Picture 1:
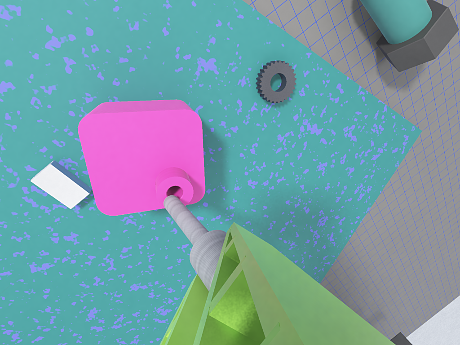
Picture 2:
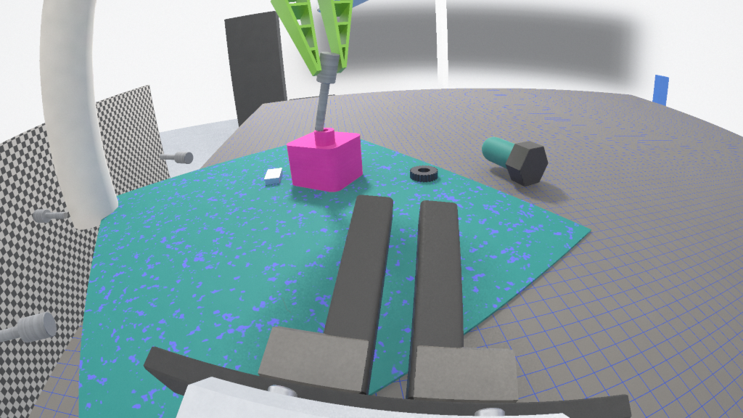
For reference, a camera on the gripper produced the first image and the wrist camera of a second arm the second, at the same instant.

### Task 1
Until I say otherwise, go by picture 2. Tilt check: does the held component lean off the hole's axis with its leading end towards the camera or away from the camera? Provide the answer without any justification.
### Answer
Away
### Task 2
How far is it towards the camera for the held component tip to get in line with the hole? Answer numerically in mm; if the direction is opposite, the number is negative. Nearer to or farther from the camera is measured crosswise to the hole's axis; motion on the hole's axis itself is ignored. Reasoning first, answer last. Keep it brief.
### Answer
Picture 2: leading end at [319, 130], hole at [324, 130]
Picture 1: leading end at [170, 202], hole at [175, 193]
Let g be the gap along the axis, d the offset away from picture 2's camera, and s the offset to the right in picture 2
s ≈ -4.7 mm
In picture 2 it looks 0.6 mm out along the axis: 0.97 g + 0.24 d = 0.6
In picture 1 it looks 4.0 mm out along the axis: 0.46 g - 0.76 d - 0.47 s = 4.0
Solving: g = 1.0 mm, d = -1.7 mm
So: -1.7
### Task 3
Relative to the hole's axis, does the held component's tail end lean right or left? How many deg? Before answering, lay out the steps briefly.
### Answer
Leading end at [319, 130]
50 mm back along its center line: [326, 78]
If it were straight, that would be at [313, 77]
The difference has a component of 12.5 px right
At about 1.12 px/mm, that's 12.5 / 1.12 = 11.2 mm
Its tail end leans asin(11.2 / 50) = 13° that way, so its leading end points left
So: Right, 13°
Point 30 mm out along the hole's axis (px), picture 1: [182, 225]
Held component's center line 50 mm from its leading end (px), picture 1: [215, 255]
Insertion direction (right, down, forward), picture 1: [-0.30, -0.38, 0.88]
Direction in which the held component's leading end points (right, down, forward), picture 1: [-0.51, -0.29, 0.81]
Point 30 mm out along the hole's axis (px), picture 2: [320, 98]
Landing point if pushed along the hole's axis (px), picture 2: [319, 131]
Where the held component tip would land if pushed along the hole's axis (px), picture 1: [170, 201]
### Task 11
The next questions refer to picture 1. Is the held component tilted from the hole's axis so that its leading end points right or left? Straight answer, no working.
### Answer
Left
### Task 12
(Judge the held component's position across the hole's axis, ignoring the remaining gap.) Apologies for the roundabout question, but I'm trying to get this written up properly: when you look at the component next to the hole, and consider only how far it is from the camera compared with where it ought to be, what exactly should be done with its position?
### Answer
Move it closer to the camera
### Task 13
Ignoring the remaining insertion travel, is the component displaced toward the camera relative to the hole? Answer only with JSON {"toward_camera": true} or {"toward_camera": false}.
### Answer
{"toward_camera": false}
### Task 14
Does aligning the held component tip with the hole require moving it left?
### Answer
No
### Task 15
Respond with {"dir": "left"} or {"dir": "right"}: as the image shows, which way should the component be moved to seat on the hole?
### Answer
{"dir": "right"}
